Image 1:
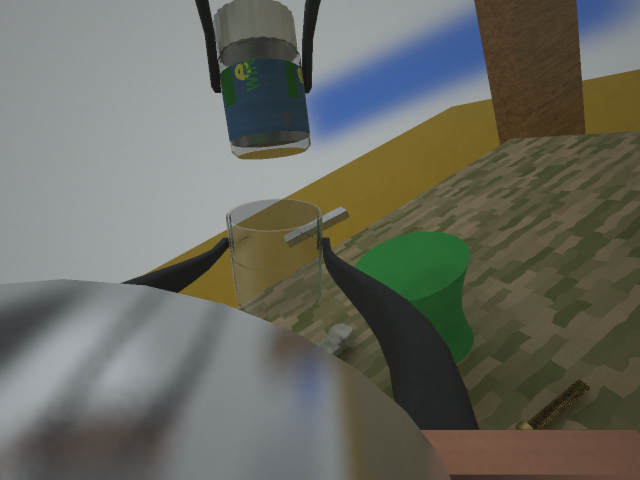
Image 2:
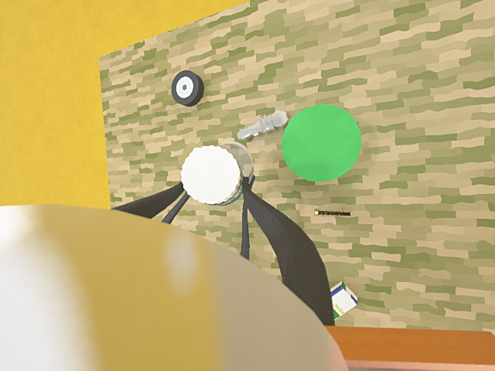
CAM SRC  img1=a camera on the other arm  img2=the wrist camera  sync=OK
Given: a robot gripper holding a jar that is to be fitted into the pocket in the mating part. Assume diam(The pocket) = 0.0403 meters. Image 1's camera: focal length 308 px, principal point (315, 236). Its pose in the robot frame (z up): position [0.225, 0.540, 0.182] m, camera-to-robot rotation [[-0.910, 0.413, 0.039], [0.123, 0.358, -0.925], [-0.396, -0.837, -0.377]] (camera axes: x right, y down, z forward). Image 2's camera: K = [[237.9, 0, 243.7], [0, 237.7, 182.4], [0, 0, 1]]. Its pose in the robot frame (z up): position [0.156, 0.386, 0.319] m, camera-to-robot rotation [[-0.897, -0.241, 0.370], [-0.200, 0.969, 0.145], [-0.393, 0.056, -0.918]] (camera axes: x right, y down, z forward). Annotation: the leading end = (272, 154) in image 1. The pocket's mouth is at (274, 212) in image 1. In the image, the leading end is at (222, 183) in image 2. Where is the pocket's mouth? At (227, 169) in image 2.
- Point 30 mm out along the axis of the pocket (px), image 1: (271, 143)
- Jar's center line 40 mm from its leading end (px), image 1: (257, 46)
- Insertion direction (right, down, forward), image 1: [0.00, 0.91, 0.41]
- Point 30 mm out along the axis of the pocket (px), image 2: (223, 175)
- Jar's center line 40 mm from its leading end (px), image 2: (212, 176)
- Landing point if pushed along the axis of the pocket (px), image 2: (226, 177)
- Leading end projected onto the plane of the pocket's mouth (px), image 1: (276, 217)
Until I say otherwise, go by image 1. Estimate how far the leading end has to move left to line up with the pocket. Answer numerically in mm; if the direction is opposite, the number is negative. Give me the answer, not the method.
0.4
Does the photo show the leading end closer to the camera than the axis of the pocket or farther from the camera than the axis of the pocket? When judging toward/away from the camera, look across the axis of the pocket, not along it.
Closer
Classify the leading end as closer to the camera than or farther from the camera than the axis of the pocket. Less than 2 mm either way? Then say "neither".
Closer
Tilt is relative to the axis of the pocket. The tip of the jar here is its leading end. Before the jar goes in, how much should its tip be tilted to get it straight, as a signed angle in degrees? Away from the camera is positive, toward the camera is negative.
+16.7°
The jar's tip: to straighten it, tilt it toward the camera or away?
Away, by 16.7°.
